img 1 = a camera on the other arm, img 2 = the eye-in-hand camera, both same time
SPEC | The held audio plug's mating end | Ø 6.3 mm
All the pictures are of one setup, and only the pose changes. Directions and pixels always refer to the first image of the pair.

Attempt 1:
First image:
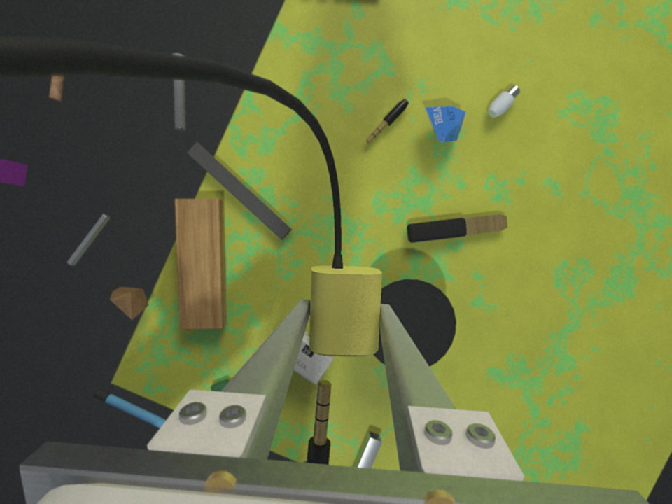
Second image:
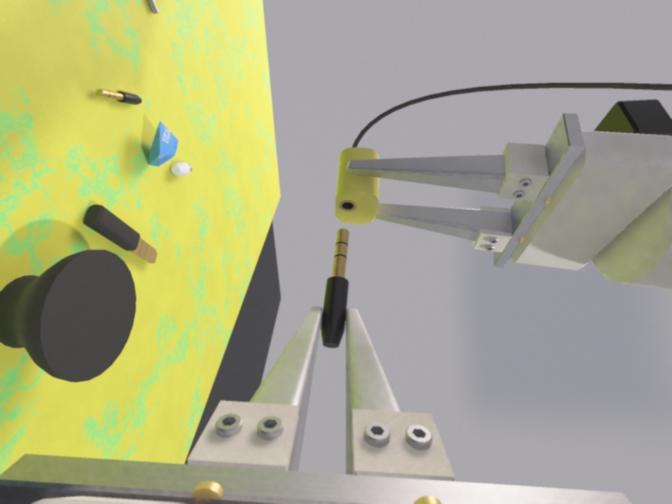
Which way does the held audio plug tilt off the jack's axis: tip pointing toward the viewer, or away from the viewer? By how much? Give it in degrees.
Toward, 1°
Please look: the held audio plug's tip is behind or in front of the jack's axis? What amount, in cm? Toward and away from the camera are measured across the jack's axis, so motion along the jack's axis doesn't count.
Behind, 0.12 cm
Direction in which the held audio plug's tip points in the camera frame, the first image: [0.09, -0.99, -0.12]

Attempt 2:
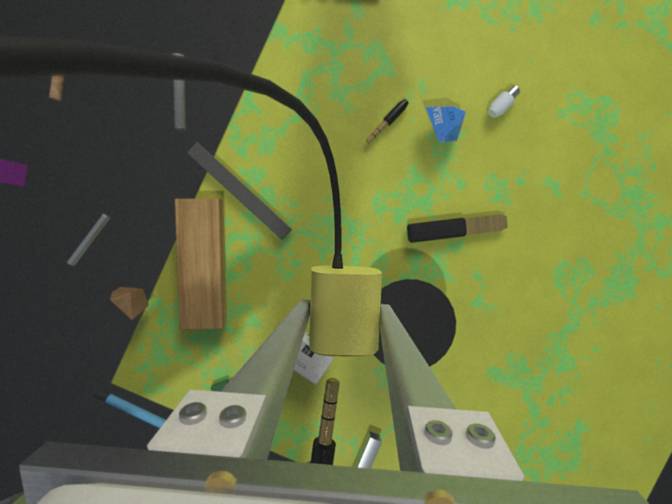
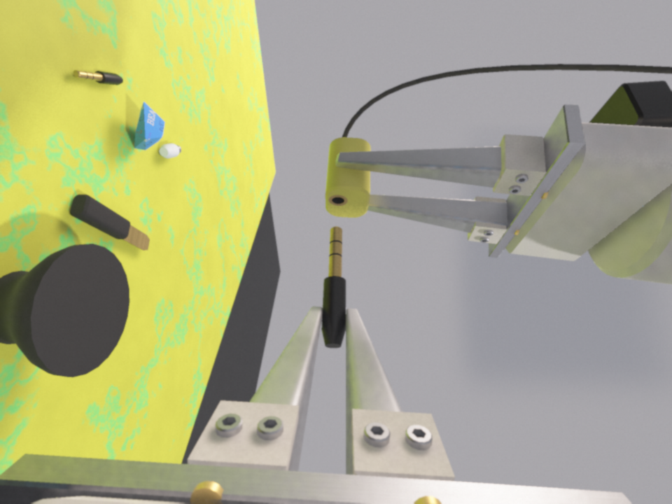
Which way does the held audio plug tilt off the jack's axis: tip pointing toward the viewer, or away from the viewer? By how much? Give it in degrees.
Away, 2°
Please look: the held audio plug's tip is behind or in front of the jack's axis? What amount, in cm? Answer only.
0.00 cm
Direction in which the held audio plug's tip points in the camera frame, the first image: [0.13, -0.99, -0.05]

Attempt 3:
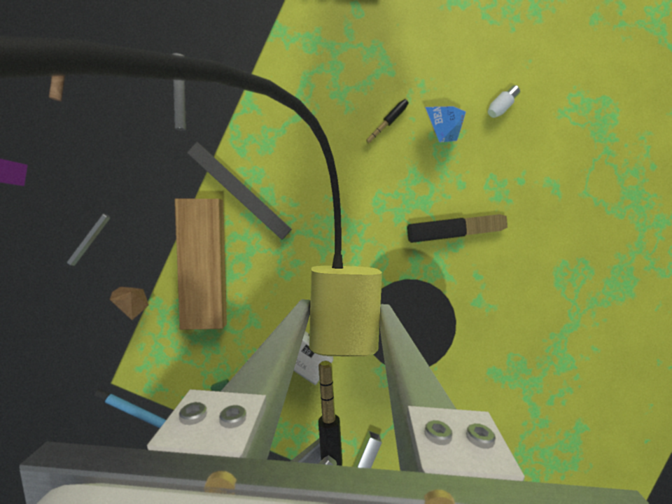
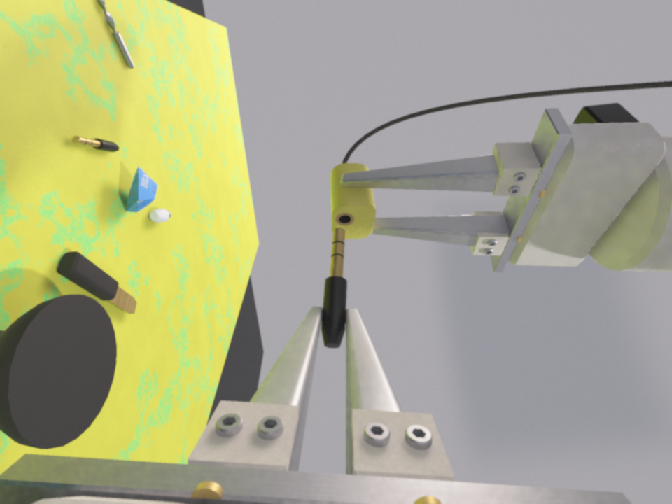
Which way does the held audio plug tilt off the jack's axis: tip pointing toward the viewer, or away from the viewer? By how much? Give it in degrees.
Toward, 5°
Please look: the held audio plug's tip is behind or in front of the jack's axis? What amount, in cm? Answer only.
Behind, 0.35 cm
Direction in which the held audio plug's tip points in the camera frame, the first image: [-0.06, -0.98, -0.18]

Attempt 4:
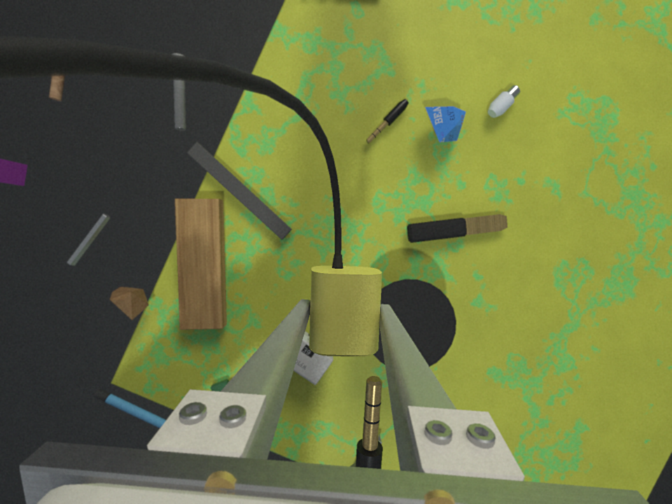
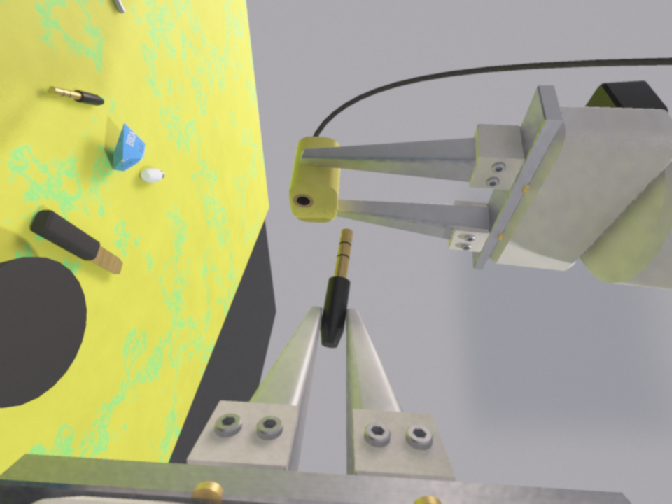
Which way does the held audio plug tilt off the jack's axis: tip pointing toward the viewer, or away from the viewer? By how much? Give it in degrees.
Toward, 5°
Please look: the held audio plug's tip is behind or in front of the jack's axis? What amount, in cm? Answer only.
In front, 2.06 cm
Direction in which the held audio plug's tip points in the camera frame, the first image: [0.04, -0.98, -0.18]

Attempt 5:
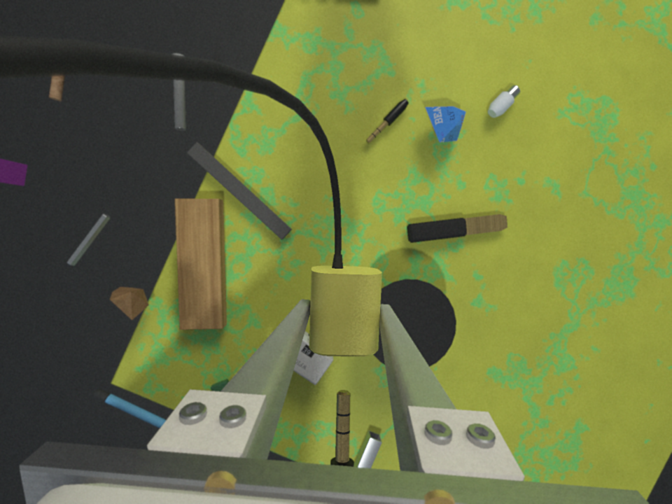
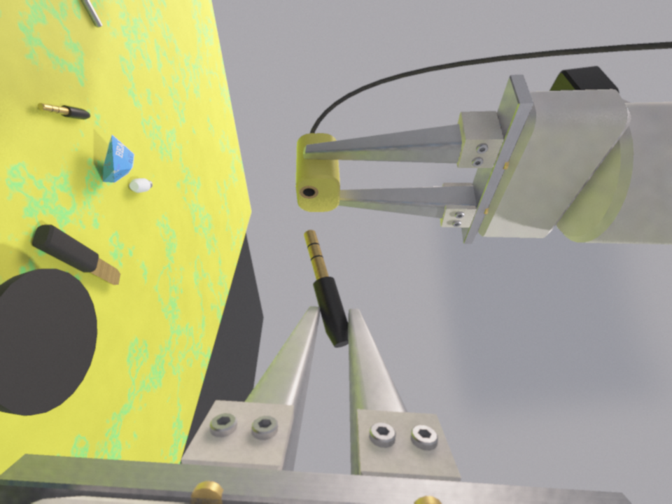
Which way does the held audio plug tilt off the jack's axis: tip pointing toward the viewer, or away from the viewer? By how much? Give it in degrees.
Away, 13°
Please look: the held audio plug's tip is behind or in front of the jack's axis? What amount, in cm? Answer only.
Behind, 0.06 cm
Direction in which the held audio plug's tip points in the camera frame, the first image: [0.03, -0.99, 0.14]
